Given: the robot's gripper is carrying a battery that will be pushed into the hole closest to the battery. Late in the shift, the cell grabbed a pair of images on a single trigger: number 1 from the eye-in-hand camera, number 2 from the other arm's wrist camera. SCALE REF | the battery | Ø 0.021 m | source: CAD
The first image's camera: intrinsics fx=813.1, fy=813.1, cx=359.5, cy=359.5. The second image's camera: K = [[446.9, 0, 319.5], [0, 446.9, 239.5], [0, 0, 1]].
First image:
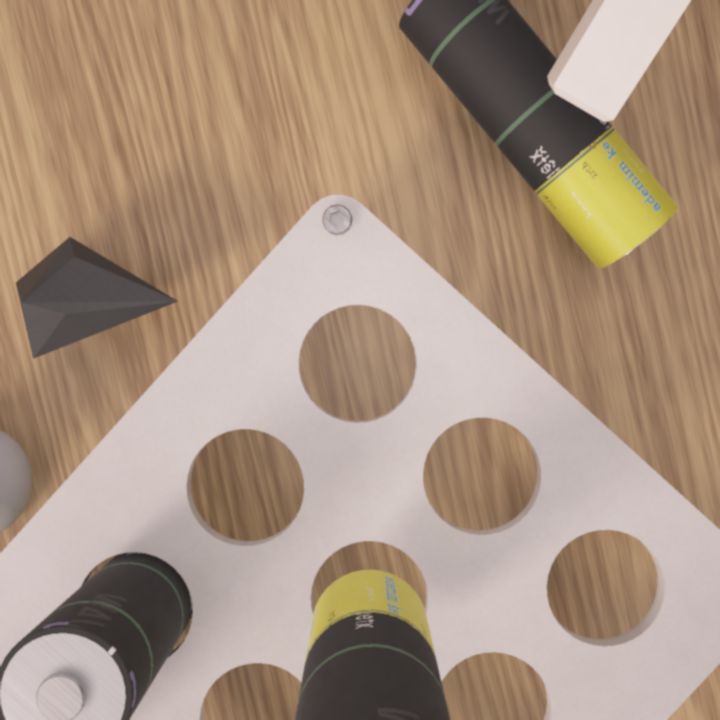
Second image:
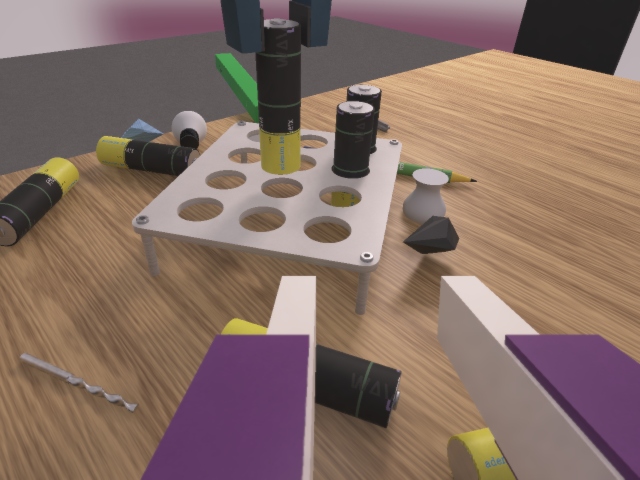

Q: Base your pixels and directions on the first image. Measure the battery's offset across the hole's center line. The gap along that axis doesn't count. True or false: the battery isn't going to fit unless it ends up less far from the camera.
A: True
